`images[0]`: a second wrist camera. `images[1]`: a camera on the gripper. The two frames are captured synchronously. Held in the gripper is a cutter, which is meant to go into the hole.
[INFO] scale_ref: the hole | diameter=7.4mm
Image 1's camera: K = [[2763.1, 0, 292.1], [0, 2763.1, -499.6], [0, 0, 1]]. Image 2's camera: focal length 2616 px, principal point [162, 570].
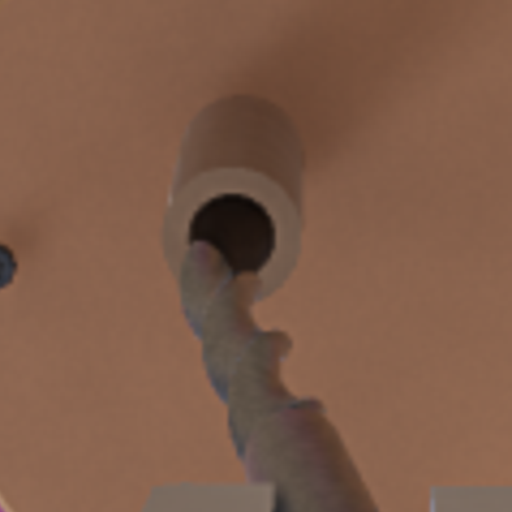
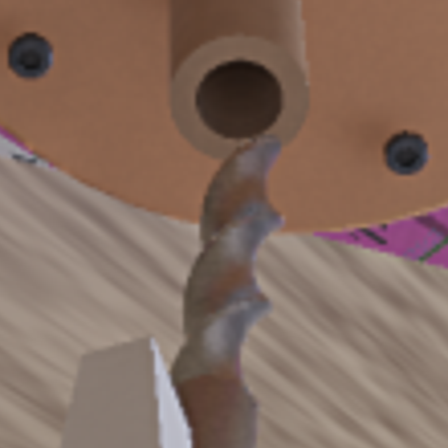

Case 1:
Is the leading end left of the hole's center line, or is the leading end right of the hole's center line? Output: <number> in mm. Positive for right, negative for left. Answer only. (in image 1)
-1.0
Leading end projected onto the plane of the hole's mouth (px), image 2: [248, 109]
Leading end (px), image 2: [251, 164]
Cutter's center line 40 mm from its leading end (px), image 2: [216, 376]
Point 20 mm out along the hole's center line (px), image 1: [222, 310]
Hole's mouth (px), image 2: [239, 100]

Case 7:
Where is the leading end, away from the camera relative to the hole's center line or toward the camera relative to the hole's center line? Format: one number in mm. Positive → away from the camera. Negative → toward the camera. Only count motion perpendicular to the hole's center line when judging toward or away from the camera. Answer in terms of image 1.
0.6

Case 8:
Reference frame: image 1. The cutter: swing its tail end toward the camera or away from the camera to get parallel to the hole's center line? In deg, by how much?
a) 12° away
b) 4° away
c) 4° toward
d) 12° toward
b

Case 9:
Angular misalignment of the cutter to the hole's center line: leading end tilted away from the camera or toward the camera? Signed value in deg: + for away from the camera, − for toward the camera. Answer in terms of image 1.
4
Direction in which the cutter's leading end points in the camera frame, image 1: [-0.14, 0.03, 0.99]

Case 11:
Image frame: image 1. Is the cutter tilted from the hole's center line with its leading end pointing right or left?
Left

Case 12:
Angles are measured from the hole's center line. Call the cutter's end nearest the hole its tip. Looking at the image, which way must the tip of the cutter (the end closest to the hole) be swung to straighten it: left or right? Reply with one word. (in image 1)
right
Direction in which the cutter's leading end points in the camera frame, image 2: [0.09, -0.49, 0.87]
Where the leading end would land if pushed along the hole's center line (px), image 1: [218, 242]
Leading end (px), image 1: [213, 276]
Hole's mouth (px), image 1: [231, 237]

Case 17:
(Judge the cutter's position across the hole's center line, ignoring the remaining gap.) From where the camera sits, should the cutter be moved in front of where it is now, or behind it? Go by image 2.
in front

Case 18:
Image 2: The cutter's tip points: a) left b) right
b
